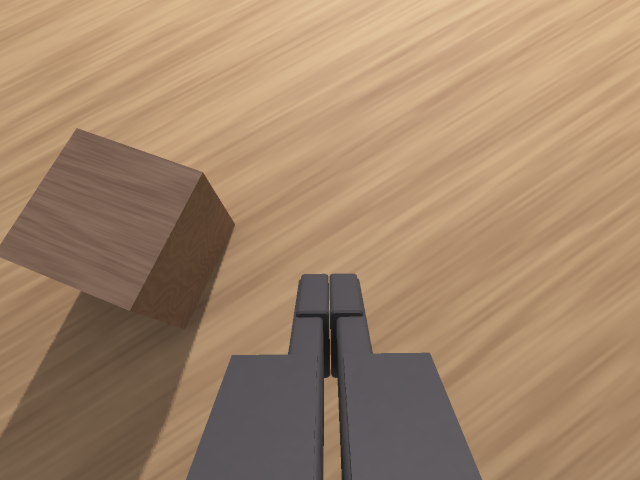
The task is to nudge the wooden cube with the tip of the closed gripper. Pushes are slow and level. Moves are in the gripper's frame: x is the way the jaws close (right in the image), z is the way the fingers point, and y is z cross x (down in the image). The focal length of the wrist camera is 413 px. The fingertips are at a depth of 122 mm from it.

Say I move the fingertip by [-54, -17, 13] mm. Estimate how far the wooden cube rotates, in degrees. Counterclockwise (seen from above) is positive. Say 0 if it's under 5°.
0

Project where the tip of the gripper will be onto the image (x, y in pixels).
[157, 238]

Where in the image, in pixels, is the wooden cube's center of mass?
[135, 236]

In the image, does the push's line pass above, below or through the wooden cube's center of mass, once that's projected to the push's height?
Through it
